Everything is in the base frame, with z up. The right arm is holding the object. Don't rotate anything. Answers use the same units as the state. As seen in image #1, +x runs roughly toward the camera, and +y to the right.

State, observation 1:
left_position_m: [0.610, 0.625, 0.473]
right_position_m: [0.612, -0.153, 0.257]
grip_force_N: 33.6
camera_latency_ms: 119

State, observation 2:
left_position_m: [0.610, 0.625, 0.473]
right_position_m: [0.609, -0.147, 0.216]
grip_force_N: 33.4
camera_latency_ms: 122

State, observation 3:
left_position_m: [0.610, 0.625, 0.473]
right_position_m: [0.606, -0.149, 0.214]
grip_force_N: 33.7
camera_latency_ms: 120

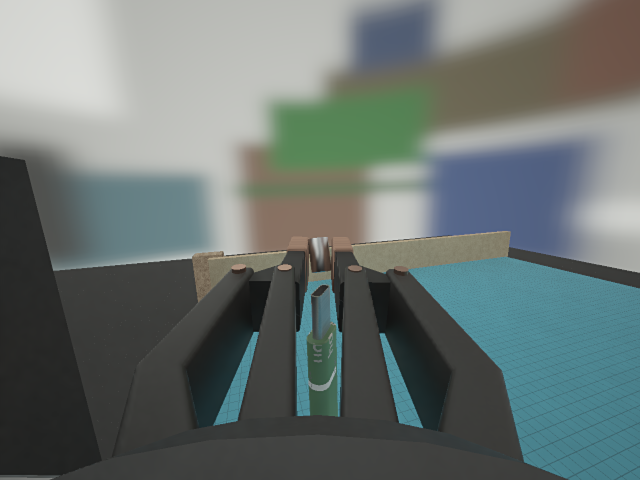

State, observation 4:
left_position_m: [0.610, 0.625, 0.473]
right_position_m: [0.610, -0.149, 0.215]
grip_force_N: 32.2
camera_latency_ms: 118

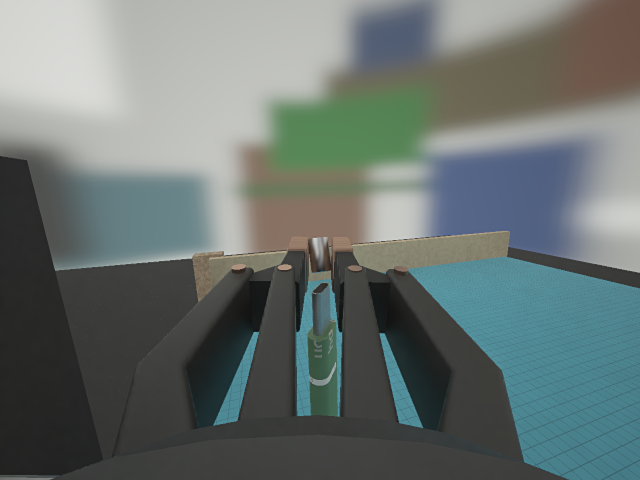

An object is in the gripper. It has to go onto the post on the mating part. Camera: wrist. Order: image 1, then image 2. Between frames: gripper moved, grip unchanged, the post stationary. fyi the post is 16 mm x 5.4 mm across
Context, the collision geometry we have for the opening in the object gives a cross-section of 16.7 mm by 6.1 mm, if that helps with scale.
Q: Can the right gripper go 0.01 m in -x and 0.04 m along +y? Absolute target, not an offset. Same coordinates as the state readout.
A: [0.600, -0.109, 0.215]
